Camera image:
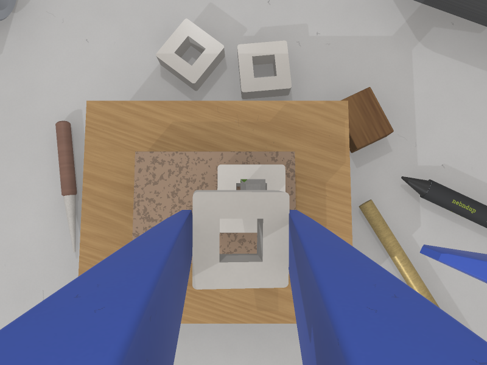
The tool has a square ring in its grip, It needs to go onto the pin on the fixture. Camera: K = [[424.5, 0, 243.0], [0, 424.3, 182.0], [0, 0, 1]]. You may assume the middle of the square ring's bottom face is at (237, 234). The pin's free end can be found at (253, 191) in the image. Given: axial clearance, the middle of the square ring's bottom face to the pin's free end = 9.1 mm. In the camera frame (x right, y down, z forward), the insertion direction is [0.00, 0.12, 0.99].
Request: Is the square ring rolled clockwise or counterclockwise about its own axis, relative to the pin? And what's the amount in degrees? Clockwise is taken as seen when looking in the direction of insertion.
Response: 0°

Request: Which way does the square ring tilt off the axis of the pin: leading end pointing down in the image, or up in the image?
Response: up

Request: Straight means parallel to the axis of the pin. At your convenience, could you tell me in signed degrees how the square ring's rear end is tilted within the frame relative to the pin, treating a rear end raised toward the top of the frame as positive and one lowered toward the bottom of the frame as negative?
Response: -9°

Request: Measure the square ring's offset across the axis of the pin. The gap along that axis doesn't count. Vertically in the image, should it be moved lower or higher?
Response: Higher

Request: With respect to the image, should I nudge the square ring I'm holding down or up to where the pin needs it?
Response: up
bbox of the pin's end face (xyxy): [246, 184, 260, 198]
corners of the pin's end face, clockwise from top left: (246, 184), (260, 184), (260, 198), (246, 198)
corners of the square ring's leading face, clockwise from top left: (193, 189), (281, 190), (280, 276), (192, 278)
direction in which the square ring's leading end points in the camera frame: [-0.10, -0.03, 0.99]
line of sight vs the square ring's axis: 10°
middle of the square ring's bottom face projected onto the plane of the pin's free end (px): (237, 234)
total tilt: 11°
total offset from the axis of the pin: 16 mm
